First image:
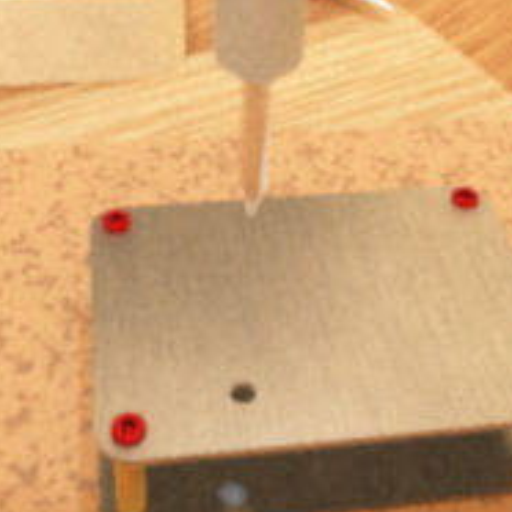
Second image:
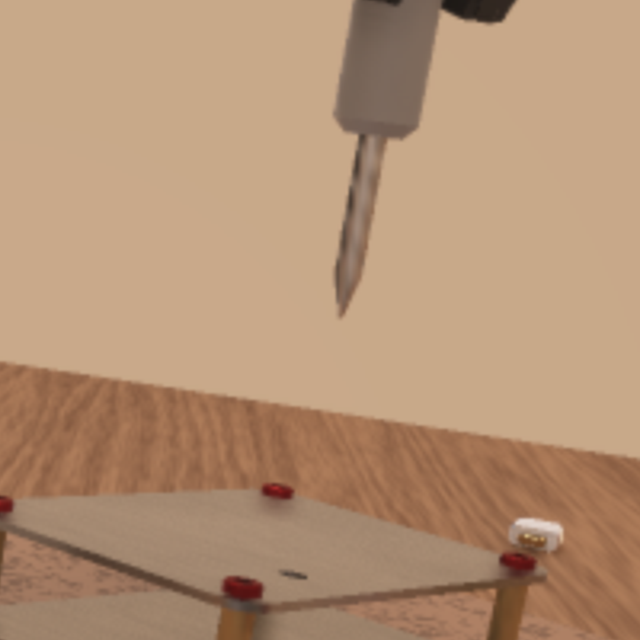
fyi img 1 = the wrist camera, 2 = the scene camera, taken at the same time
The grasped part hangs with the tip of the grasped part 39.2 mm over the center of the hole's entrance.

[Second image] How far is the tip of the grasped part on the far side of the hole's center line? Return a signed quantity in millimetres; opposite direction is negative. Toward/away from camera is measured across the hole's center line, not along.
0
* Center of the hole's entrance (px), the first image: (243, 393)
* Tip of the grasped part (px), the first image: (251, 214)
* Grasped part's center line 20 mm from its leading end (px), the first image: (256, 105)
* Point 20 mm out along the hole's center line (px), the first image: (247, 307)
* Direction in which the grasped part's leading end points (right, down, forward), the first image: [-0.04, 0.85, 0.53]
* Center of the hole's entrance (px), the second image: (293, 574)
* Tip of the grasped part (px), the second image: (340, 317)
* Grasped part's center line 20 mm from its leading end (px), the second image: (365, 180)
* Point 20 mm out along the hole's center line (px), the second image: (316, 445)
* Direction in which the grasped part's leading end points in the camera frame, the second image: [-0.14, 0.96, 0.23]
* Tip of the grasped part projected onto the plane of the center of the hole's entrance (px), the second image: (293, 574)
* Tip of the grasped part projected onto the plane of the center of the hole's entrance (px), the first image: (243, 393)
